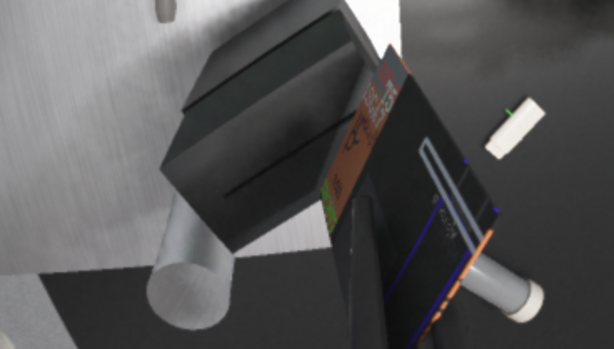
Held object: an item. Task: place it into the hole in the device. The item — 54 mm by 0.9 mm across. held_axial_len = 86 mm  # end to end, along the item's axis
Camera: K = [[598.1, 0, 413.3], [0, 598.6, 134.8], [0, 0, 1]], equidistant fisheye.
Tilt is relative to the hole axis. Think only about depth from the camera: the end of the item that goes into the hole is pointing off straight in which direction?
Toward the camera

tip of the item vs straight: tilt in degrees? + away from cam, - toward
-6.4°

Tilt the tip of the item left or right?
Right

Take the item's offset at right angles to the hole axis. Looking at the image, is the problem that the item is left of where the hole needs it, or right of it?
It's right of it.

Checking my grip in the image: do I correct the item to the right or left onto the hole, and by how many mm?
Left, 20.1 mm

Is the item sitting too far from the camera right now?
No

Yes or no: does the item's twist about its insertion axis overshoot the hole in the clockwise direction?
No

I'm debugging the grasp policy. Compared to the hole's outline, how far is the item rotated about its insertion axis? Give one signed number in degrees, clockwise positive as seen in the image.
-35.0°

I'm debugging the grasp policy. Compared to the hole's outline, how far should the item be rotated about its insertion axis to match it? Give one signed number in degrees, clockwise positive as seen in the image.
35.0°

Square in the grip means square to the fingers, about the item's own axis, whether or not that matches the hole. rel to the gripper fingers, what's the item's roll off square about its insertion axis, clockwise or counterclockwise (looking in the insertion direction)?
clockwise
